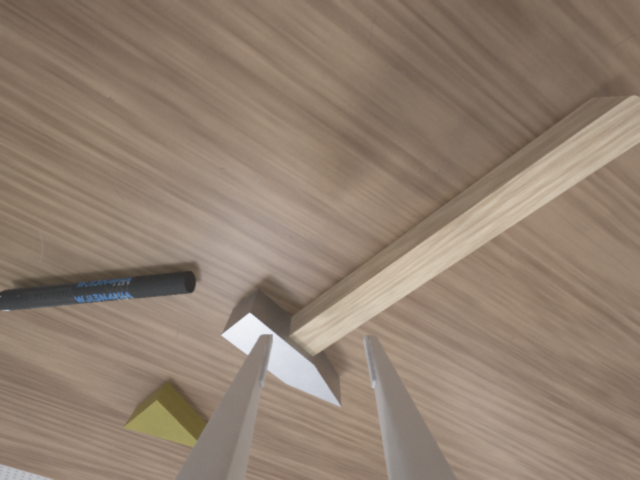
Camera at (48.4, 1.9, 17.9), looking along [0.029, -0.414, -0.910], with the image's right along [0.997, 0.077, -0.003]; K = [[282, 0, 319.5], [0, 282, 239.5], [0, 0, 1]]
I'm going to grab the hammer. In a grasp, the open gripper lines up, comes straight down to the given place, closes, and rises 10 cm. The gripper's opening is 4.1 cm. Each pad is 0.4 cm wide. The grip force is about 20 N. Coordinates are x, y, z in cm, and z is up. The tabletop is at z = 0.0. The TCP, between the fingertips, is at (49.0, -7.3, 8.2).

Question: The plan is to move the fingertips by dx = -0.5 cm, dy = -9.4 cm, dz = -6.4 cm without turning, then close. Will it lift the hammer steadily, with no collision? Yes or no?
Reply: No

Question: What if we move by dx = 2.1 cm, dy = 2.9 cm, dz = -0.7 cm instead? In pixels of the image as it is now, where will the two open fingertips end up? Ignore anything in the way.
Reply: (324, 276) and (419, 277)

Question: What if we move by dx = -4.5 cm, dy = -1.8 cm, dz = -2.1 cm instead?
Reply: (195, 328) and (271, 329)

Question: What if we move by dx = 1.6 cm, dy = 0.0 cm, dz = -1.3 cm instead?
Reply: (309, 320) and (391, 321)

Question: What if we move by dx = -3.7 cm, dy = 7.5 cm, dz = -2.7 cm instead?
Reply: (197, 151) and (293, 153)
